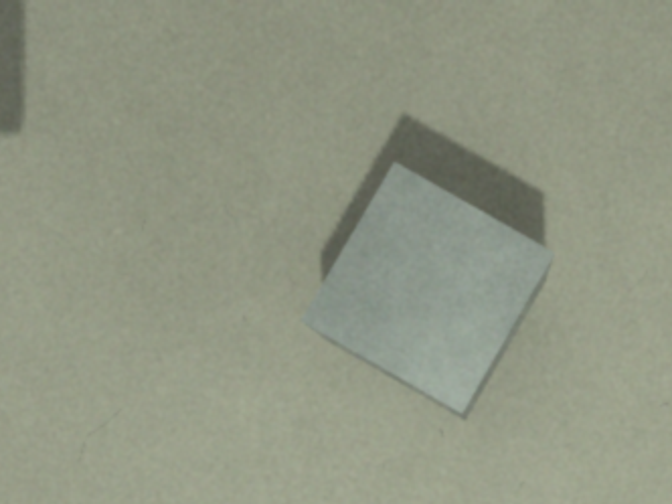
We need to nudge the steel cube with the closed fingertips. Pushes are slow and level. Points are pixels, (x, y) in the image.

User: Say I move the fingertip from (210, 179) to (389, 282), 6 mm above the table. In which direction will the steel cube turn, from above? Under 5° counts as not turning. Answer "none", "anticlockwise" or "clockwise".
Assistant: none
